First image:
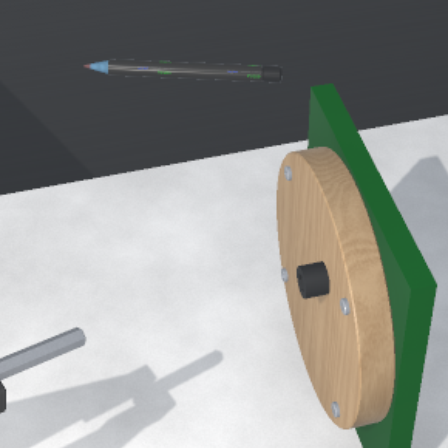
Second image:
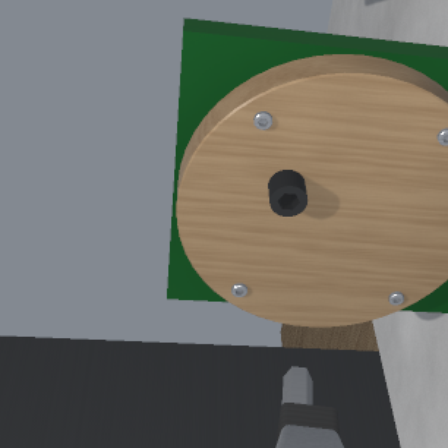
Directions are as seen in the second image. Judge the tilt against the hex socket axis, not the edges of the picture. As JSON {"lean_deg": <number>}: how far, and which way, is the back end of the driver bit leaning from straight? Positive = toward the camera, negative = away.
{"lean_deg": 22.2}

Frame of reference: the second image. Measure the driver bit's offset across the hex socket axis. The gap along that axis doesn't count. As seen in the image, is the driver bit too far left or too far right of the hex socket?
Too far left

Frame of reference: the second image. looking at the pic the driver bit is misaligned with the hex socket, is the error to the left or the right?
to the left

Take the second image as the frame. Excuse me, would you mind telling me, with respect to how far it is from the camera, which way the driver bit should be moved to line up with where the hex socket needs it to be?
Farther from the camera

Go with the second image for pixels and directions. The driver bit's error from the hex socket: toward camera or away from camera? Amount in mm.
Toward camera, 8.9 mm.

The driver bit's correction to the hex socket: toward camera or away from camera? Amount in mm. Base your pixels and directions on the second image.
Away from camera, 8.9 mm.
